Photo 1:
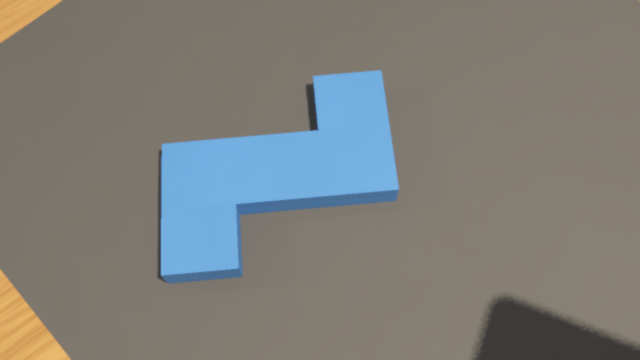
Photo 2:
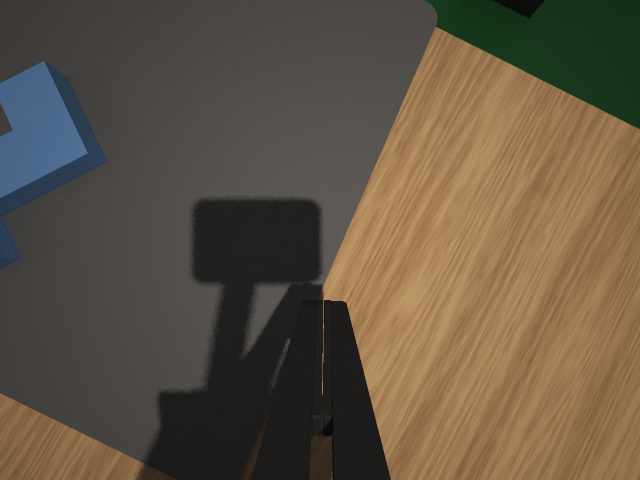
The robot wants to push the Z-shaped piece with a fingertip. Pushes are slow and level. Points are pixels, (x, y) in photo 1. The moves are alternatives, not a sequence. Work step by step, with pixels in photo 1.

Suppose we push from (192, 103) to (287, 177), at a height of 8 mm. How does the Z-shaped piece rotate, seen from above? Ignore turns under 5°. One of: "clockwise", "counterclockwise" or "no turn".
Center of mass: (279, 172)
The line of the push goes through the center of mass.
The fingertip meets that side 45° from head-on, so it slides along it, and the force ends up right of the center of mass.
That turns it counterclockwise.
Answer: counterclockwise

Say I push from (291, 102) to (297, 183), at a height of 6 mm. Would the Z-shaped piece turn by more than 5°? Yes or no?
Center of mass: (279, 172)
Looking along the push, its line passes 7 mm left of the center of mass.
Pushing on the left turns it clockwise.
Answer: Yes

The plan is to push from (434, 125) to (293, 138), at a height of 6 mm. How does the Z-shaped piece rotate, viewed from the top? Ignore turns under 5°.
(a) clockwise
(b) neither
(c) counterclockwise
Center of mass: (279, 172)
Looking along the push, its line passes 15 mm right of the center of mass.
Pushing on the right turns it counterclockwise.
Answer: c
